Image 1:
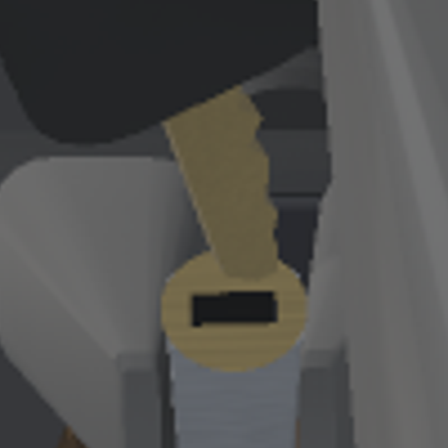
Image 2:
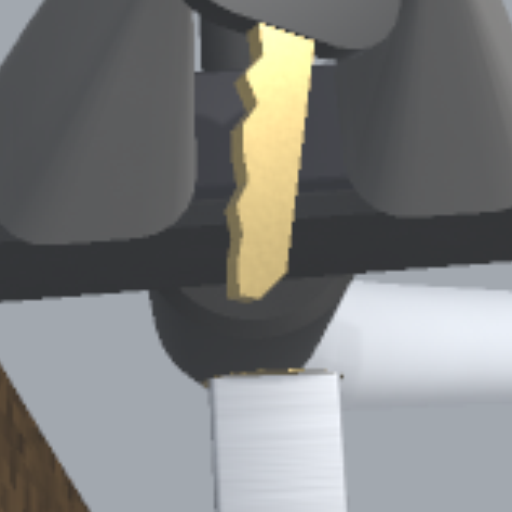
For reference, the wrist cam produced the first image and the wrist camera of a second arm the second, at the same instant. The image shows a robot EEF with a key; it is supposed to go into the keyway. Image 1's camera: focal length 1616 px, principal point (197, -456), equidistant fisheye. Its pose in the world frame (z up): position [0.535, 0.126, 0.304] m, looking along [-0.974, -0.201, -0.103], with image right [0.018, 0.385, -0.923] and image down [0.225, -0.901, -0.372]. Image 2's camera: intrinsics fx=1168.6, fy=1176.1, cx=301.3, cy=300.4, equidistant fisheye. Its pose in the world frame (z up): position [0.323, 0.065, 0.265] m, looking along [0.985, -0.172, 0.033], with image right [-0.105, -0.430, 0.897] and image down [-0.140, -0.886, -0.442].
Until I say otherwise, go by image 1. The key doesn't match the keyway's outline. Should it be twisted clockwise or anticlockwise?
clockwise

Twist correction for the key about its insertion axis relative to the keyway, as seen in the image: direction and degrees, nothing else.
clockwise 23.0°

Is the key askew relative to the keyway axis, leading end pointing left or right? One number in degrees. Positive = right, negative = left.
9.9
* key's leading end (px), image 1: (261, 264)
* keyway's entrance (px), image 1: (233, 308)
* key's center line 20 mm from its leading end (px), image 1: (215, 130)
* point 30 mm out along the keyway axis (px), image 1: (231, 109)
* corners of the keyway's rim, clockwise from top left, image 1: (190, 293), (276, 290), (277, 323), (191, 326)
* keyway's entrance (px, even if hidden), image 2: (272, 381)
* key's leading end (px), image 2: (243, 298)
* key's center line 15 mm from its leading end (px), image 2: (263, 142)
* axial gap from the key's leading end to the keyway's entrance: 8 mm
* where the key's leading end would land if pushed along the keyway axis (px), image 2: (247, 382)
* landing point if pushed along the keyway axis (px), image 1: (260, 308)
